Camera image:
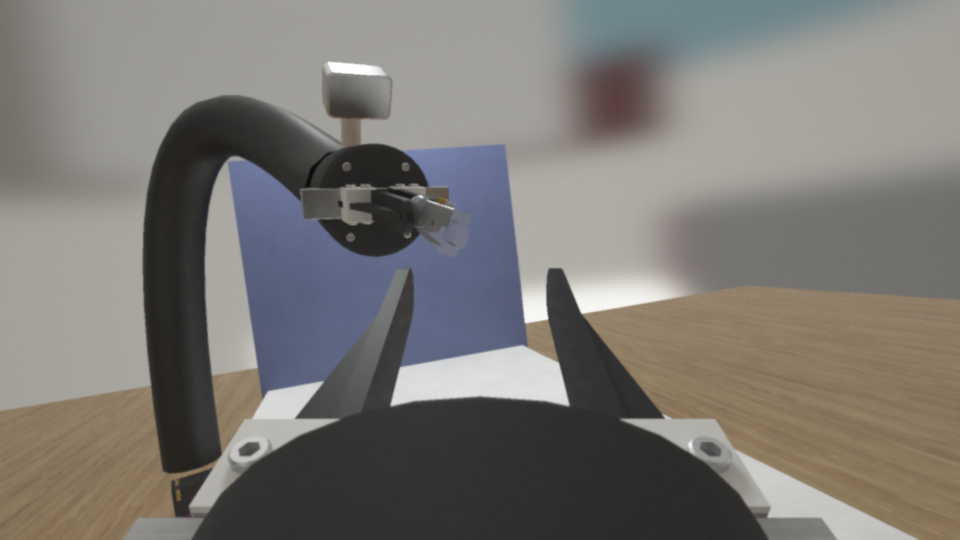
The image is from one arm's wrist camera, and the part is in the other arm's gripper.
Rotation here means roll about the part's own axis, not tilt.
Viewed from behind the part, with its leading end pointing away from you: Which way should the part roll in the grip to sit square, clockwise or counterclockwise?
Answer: clockwise
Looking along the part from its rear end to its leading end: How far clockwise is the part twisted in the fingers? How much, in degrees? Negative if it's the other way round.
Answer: -19
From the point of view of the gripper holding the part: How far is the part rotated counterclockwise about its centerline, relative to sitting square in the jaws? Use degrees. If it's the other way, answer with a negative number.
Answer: 19
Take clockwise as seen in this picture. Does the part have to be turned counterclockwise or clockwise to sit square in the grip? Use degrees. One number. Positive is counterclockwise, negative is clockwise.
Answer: 19
